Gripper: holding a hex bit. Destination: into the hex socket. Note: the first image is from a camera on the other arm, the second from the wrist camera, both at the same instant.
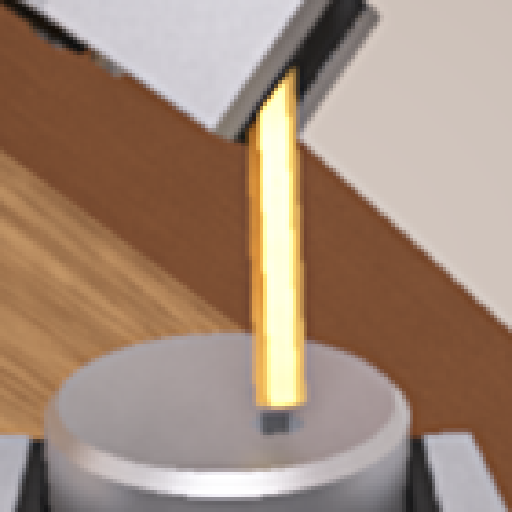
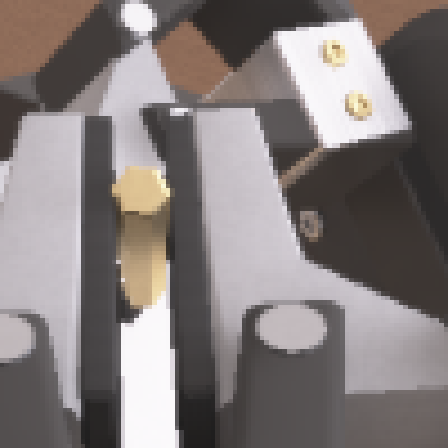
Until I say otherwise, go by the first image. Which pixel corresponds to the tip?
(280, 405)
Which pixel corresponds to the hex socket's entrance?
(277, 423)
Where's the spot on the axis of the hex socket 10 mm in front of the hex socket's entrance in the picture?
(278, 321)
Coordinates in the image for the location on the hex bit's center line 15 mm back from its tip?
(275, 238)
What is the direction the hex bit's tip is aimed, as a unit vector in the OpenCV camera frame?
[0.03, 1.00, -0.02]
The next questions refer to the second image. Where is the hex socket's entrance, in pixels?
(122, 302)
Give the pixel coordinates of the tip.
(144, 289)
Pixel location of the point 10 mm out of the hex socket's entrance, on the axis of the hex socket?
(155, 273)
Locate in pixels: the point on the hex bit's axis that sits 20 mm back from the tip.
(142, 254)
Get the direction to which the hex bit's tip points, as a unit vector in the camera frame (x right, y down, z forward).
[0.01, 0.39, 0.92]
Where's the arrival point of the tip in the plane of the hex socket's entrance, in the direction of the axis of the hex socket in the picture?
(135, 297)
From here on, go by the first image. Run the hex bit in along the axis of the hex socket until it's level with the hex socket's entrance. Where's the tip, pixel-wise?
(280, 431)
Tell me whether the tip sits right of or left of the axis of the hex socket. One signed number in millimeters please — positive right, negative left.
0
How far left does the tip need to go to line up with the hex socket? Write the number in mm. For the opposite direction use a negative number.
0
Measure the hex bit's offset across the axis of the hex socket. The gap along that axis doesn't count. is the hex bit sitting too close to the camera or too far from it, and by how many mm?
too close to the camera, 2 mm
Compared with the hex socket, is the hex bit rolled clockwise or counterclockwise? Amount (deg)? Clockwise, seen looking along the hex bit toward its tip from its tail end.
Hard to tell from this view: probably between 14° clockwise and 14° counterclockwise. A closer look or another angle would help.
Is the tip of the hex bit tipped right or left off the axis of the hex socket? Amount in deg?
2° right
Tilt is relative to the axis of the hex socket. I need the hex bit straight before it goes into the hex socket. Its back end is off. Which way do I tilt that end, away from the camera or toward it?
Toward the camera.
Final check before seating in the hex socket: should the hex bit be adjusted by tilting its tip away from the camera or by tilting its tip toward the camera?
It should be adjusted by tilting its tip 22° away from the camera.
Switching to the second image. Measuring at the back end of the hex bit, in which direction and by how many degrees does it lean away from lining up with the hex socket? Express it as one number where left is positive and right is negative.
+20°
